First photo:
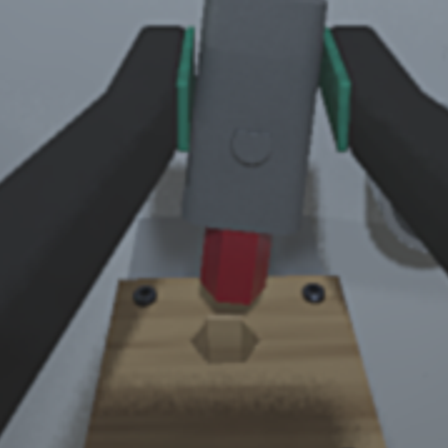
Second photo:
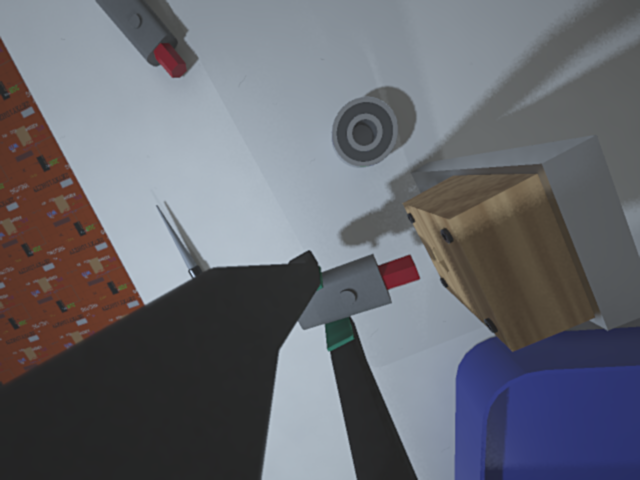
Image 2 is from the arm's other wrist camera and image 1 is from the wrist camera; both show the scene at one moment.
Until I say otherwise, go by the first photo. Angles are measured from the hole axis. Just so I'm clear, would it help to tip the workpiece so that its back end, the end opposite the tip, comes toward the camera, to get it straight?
Yes

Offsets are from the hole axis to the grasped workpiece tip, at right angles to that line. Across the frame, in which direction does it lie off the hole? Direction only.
right

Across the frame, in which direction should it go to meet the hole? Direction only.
left
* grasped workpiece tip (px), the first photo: (232, 286)
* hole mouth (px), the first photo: (225, 338)
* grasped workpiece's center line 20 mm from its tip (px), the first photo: (246, 167)
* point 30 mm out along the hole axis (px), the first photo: (224, 167)
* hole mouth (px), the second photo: (440, 259)
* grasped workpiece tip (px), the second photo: (415, 267)
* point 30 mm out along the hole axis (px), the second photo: (364, 297)
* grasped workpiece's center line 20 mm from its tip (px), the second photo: (363, 284)
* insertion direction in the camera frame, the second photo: [0.86, -0.48, -0.18]
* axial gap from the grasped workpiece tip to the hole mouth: 8.6 mm
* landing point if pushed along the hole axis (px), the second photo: (437, 256)
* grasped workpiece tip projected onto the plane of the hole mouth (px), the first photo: (232, 333)

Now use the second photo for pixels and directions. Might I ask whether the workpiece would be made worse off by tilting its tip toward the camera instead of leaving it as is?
Yes

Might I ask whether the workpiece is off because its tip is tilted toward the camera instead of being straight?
Yes
